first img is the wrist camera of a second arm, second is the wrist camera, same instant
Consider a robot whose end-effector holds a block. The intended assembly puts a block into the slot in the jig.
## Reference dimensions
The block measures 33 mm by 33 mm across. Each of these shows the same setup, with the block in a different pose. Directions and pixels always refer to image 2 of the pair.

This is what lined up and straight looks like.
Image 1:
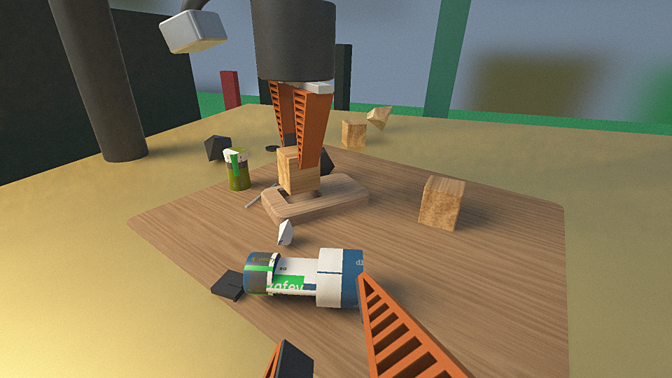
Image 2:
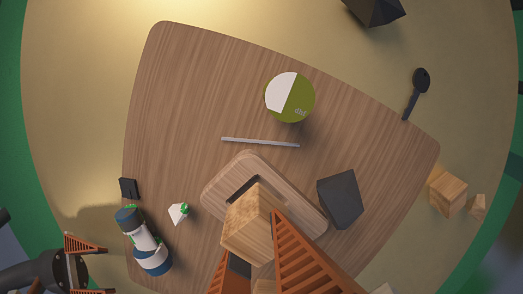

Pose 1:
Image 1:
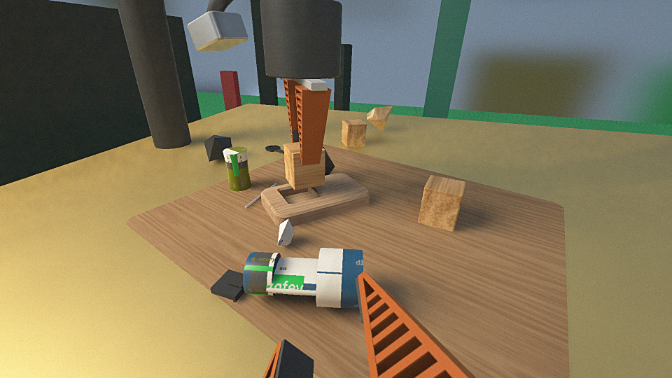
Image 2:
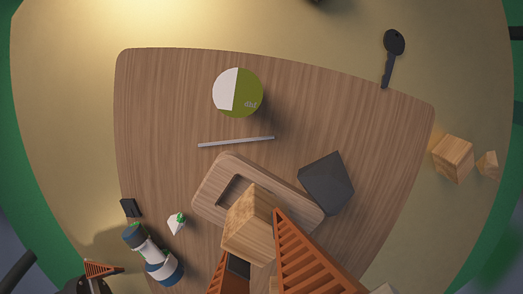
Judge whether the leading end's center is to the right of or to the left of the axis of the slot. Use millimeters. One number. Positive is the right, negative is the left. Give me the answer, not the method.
9
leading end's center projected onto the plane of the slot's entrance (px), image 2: (257, 202)

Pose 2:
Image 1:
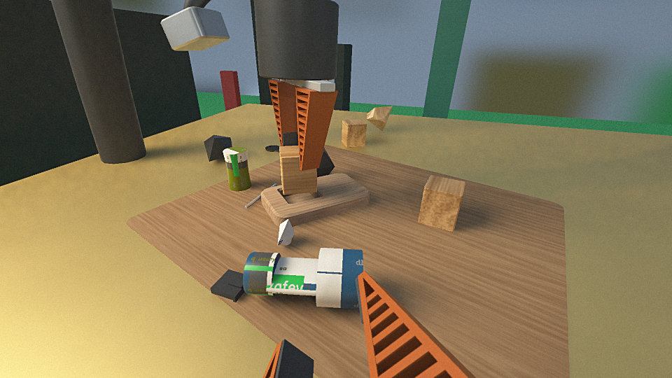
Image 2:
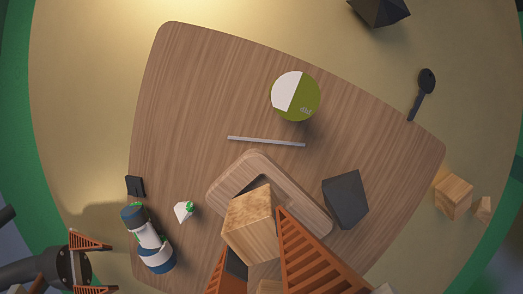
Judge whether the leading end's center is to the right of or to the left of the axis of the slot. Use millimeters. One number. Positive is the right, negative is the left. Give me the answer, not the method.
-2
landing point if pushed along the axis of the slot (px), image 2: (259, 202)

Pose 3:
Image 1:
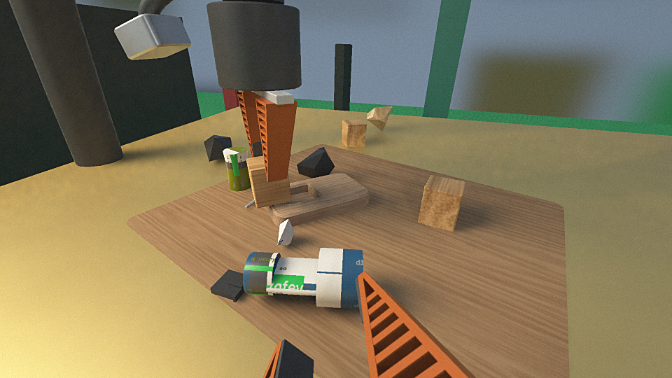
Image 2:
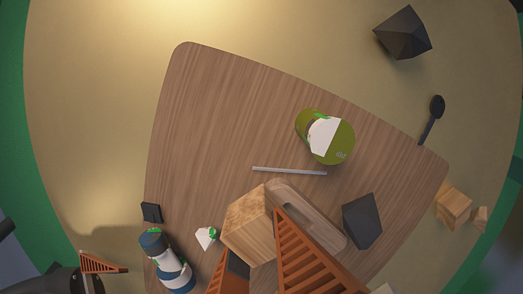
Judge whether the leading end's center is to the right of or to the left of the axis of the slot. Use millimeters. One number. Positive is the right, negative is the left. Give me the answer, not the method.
-20
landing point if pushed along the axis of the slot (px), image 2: (258, 208)
